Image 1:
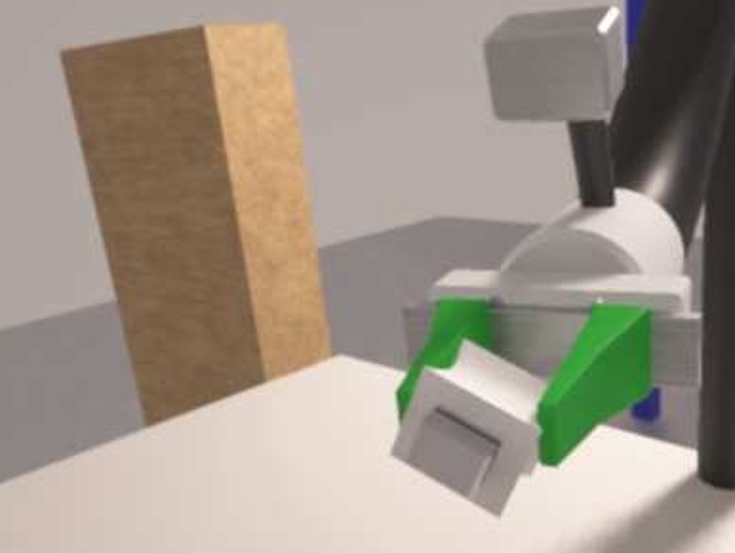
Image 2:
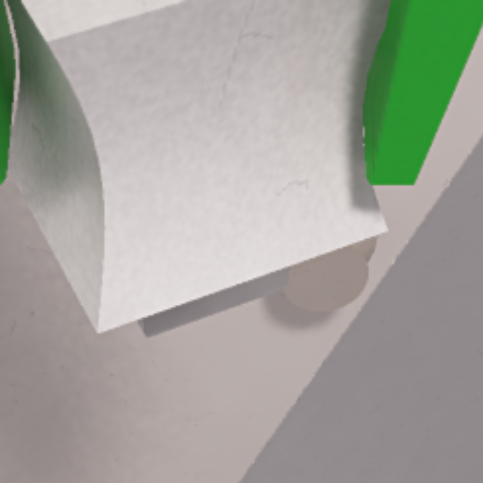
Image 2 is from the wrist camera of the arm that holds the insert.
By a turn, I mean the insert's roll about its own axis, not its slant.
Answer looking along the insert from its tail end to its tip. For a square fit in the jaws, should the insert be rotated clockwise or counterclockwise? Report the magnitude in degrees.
clockwise, 25°

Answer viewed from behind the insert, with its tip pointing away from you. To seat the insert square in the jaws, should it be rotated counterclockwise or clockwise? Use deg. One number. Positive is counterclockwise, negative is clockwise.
-25
